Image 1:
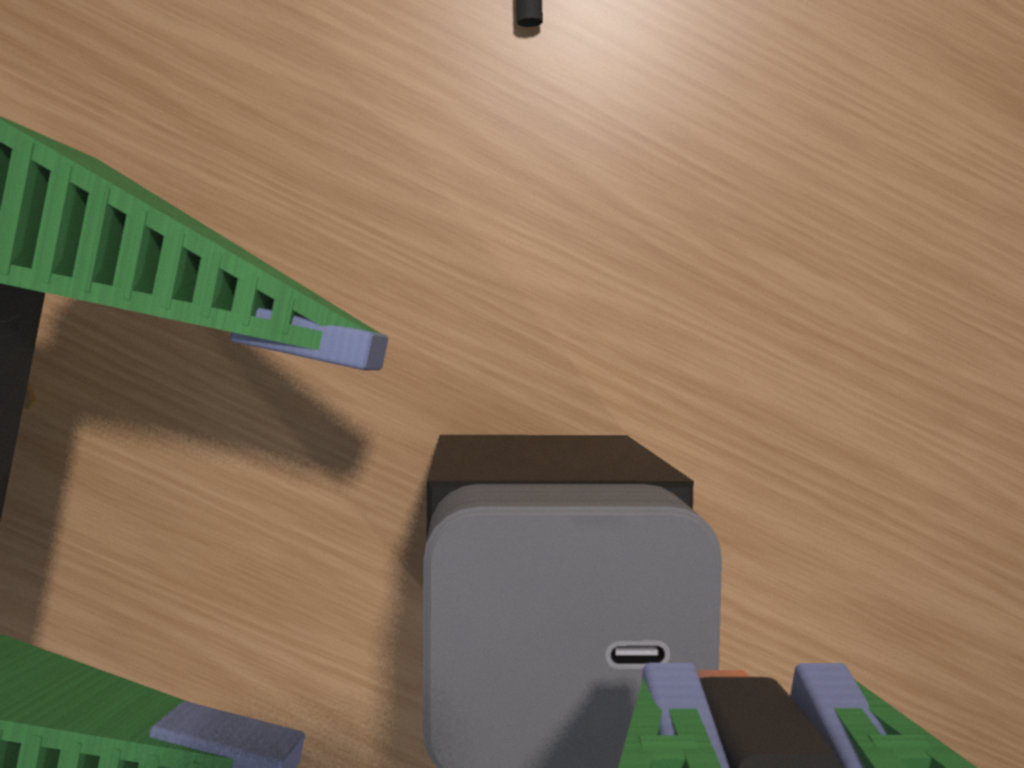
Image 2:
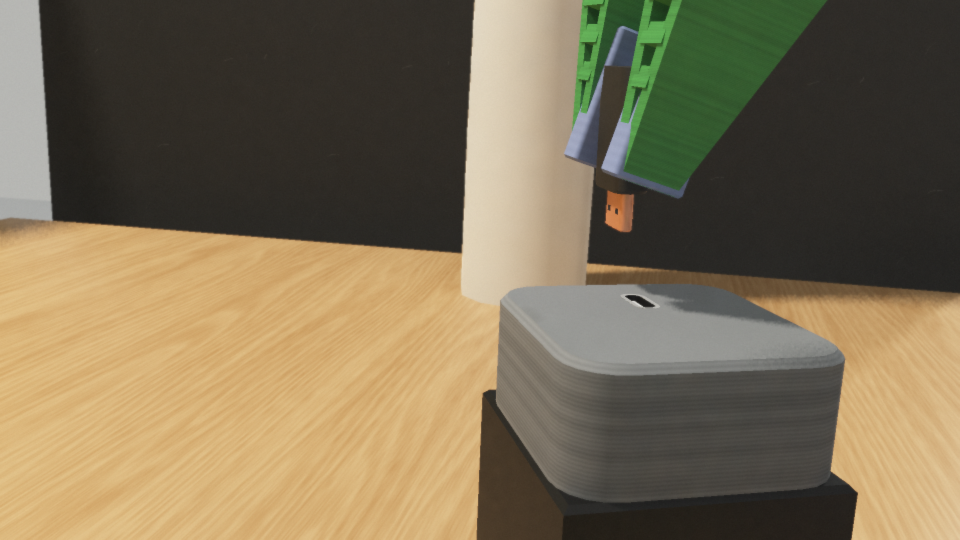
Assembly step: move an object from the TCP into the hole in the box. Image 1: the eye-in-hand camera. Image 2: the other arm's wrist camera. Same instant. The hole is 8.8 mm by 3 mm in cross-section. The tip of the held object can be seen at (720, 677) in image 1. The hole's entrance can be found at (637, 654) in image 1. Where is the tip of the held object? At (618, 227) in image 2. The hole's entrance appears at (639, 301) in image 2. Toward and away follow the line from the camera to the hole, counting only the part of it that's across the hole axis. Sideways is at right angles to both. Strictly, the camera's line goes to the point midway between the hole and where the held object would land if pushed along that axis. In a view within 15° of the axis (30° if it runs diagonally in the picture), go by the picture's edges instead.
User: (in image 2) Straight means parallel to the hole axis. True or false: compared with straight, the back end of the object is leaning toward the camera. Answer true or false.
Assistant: true

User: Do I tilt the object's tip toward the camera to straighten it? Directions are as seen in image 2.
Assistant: Yes.

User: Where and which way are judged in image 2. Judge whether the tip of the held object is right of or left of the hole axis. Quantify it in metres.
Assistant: Left, 0.0047 m

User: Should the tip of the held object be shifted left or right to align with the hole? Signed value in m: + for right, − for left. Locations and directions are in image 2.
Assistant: 0.0047

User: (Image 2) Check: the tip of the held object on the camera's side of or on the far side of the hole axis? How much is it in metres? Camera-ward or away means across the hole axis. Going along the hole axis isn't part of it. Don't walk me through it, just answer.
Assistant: Far side, 0.0086 m

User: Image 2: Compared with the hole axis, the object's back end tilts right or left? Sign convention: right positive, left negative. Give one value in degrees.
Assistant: 0
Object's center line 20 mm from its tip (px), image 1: (765, 743)
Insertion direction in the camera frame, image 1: [-0.05, -0.07, 1.00]
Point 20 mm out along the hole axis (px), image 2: (648, 186)
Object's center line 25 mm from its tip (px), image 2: (627, 86)
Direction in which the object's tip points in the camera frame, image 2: [-0.03, 0.97, 0.24]
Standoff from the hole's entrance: 0.0113 m
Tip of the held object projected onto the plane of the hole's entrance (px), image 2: (613, 287)
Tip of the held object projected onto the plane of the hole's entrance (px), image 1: (699, 648)
